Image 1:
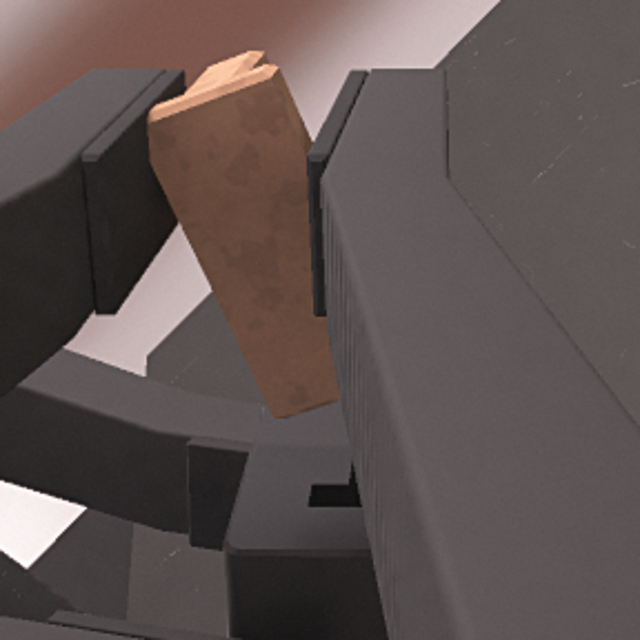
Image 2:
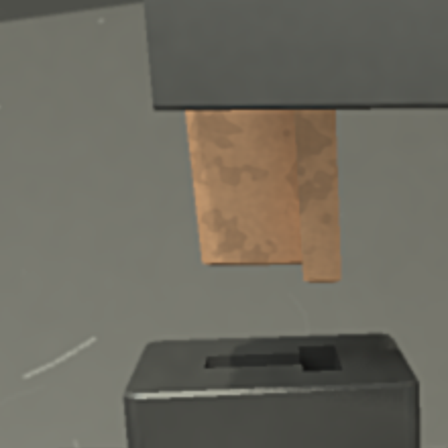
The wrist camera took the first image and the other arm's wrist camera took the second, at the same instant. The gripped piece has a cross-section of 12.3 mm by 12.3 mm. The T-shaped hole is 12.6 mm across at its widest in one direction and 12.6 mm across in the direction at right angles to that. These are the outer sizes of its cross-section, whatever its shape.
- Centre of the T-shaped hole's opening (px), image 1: [383, 468]
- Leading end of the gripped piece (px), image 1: [352, 369]
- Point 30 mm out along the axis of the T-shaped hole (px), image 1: [382, 166]
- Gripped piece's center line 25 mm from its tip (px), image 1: [239, 124]
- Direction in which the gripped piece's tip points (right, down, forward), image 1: [0.36, 0.90, 0.25]
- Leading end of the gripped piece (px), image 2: [273, 253]
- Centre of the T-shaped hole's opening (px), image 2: [272, 359]
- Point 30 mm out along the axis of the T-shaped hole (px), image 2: [255, 34]
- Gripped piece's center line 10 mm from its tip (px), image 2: [266, 153]
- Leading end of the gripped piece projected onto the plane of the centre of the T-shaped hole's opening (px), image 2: [279, 365]
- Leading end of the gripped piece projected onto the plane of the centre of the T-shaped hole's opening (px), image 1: [353, 471]

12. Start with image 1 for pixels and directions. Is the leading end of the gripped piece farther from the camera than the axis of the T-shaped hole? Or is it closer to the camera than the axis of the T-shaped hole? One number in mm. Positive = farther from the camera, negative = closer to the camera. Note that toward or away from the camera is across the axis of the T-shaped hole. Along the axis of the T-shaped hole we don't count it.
-0.3

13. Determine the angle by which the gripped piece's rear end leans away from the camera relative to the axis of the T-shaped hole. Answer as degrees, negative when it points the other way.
3

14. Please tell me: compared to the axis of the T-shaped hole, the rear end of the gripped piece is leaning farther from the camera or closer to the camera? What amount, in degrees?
Farther, 3°

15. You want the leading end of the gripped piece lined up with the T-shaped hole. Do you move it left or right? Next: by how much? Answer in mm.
Right, 2.8 mm

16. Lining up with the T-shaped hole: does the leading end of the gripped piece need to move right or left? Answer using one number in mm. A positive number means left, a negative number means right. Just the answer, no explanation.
-2.8

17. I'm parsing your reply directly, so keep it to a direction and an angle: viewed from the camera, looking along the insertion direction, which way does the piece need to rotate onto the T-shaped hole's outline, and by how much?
counterclockwise 3°

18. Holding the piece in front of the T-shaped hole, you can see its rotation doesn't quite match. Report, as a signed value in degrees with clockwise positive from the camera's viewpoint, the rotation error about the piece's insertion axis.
+3 degrees

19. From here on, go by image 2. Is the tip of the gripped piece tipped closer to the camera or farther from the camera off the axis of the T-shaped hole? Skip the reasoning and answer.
Farther

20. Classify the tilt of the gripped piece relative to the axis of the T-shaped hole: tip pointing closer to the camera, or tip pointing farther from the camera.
Farther
